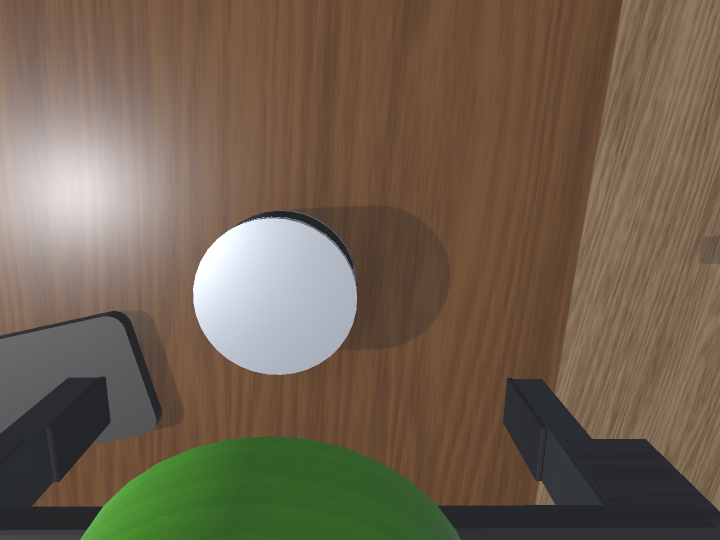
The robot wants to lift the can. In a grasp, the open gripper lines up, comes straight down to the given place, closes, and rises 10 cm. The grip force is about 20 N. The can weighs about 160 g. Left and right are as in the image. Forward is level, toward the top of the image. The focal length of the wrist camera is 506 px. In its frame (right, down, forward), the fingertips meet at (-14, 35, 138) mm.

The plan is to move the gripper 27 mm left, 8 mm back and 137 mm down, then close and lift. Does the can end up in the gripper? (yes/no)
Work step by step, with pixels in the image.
Open fingertips: (176, 290) and (377, 291)
Their height above the table: 24 mm
Way in: clear.
The fingers overlap it by 11 mm from their tips.
Width at the pads: 84 mm
Once gripped, the pads press on it head-on.
Weight: about 160 g
Center of mass: (279, 290), 2 mm horizontally from the middle of where it's gripped
The pads can hold that.
Answer: yes

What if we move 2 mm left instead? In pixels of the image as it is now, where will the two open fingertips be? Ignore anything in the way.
(102, 399) and (499, 400)
